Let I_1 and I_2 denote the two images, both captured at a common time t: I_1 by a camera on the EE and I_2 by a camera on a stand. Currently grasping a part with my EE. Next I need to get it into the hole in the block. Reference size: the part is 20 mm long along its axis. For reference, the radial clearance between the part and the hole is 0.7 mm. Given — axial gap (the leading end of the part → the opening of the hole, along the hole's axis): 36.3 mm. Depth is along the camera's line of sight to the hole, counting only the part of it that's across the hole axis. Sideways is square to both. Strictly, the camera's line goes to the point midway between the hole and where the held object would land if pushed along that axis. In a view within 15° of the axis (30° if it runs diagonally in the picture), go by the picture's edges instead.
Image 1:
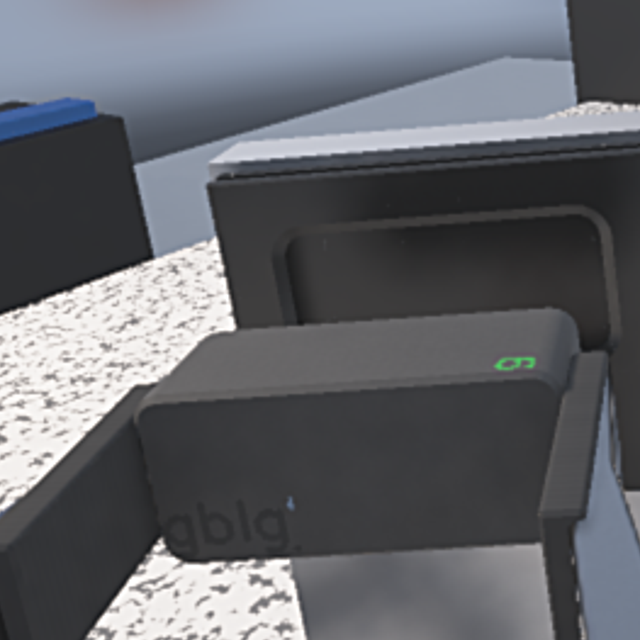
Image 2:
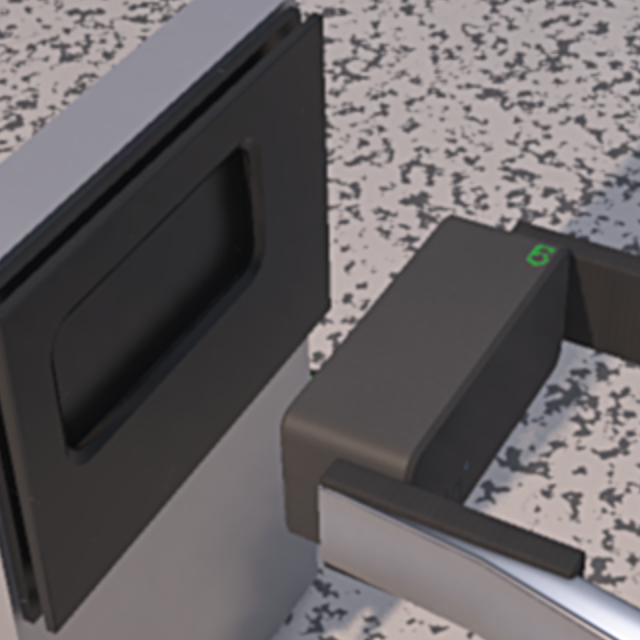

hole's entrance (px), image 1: (447, 296)
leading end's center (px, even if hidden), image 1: (396, 396)
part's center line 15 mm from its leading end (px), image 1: (367, 451)
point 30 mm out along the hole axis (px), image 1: (406, 375)
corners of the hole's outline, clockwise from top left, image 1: (278, 238), (597, 214), (612, 352), (304, 373)
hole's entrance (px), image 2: (168, 296)
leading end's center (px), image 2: (370, 366)
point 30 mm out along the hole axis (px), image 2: (333, 353)
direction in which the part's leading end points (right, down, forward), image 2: [-0.86, -0.29, 0.42]
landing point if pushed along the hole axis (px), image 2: (168, 296)
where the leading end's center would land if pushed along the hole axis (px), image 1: (448, 295)
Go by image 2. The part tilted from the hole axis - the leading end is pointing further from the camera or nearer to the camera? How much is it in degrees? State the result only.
0.3 degrees further
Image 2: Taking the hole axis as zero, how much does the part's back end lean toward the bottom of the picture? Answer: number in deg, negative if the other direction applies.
-0.2
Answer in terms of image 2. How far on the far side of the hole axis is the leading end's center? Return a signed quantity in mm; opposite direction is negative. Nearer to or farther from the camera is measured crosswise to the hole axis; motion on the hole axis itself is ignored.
0
